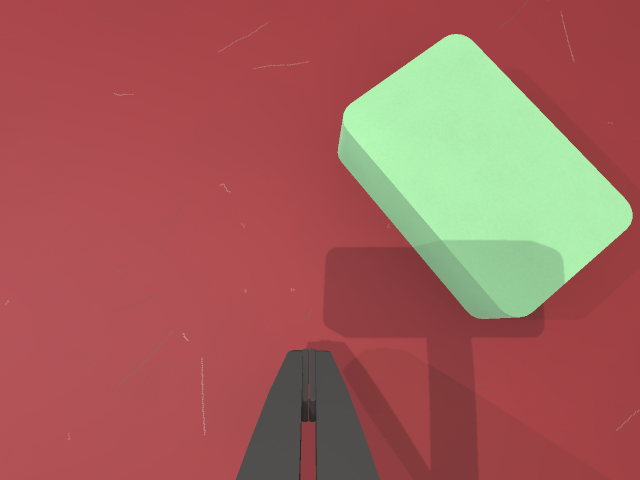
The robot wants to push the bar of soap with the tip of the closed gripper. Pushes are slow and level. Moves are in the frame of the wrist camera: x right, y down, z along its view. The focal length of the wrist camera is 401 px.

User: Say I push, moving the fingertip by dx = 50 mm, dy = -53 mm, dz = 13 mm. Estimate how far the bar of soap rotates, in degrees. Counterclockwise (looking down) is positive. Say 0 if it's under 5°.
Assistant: 0
